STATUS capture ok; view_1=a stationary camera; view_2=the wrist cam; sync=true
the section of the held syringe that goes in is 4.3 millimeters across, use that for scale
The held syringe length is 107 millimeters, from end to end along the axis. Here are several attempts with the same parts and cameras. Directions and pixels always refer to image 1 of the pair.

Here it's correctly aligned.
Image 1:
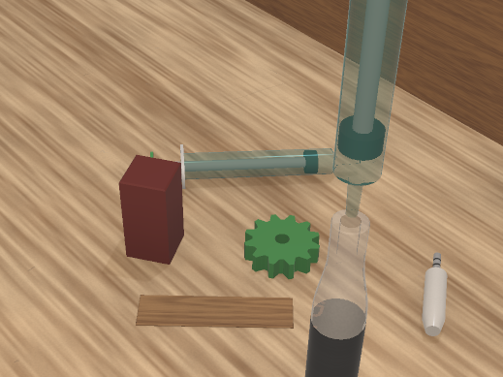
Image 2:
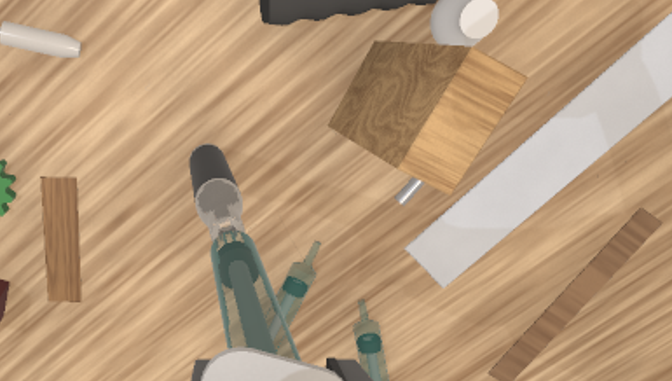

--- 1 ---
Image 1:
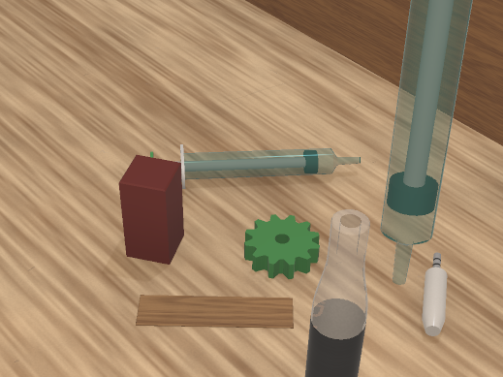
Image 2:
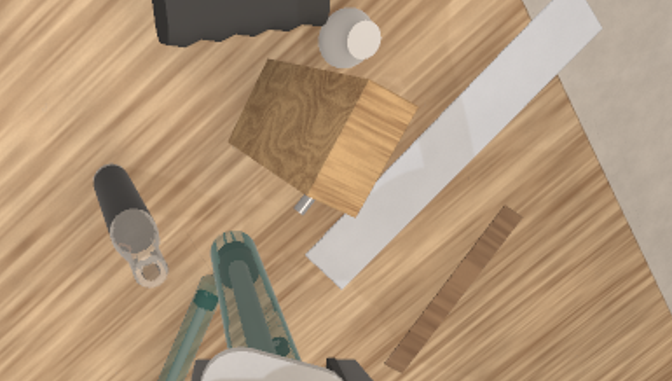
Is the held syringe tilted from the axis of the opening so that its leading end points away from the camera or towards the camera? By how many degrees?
11° towards

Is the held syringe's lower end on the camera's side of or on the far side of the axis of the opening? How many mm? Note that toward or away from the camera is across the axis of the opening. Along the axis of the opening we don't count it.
21.6 mm to the camera's side
